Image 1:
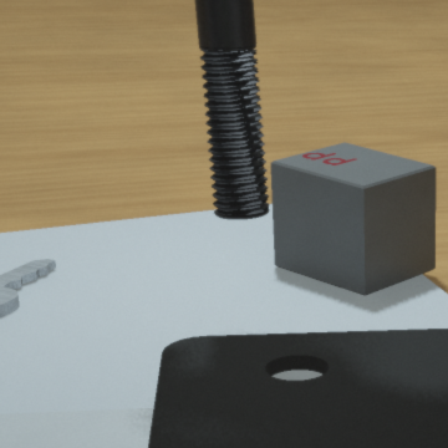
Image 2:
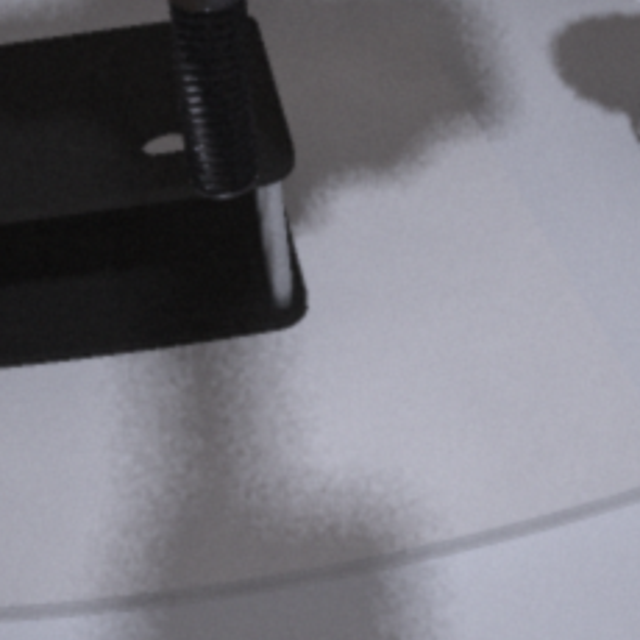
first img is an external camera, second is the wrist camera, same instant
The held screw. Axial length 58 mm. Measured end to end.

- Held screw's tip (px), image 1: (242, 213)
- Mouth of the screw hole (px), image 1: (297, 367)
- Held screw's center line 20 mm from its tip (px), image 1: (232, 101)
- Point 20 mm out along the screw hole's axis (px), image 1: (293, 251)
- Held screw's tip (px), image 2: (222, 177)
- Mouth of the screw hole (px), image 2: (167, 138)
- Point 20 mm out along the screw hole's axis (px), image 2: (150, 40)
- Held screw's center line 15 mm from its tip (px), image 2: (214, 88)
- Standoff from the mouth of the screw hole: 15.2 mm
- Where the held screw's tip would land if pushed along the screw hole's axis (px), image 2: (234, 258)
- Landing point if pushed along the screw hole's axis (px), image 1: (246, 292)
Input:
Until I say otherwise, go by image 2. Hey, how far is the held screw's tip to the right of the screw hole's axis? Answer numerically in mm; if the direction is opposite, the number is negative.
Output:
7.7
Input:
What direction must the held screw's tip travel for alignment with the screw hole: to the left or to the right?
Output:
Left
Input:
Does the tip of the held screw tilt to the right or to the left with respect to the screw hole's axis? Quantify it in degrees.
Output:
1.8° left
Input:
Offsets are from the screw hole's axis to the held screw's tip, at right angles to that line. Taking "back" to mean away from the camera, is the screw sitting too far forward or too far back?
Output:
too far forward
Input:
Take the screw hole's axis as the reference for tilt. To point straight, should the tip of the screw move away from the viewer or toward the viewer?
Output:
toward
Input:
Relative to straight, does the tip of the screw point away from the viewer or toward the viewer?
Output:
away
